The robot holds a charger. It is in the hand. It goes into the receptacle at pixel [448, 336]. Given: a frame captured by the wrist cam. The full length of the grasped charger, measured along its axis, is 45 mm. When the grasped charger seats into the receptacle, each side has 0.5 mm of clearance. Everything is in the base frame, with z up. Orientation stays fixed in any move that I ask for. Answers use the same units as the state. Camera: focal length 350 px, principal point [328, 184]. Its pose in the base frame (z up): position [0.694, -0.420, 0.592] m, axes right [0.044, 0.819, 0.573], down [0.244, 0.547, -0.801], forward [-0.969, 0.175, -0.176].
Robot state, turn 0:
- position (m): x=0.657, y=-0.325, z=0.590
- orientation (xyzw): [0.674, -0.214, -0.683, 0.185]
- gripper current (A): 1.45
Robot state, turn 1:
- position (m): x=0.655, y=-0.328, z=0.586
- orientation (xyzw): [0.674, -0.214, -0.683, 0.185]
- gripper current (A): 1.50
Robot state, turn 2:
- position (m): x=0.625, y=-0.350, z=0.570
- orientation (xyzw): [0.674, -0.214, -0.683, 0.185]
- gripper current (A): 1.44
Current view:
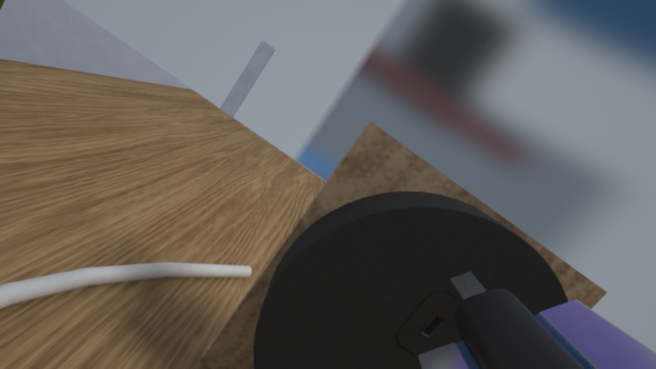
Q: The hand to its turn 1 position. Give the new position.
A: x=0.655, y=-0.328, z=0.586
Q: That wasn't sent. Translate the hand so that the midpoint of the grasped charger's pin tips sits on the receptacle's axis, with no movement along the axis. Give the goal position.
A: x=0.625, y=-0.344, z=0.555
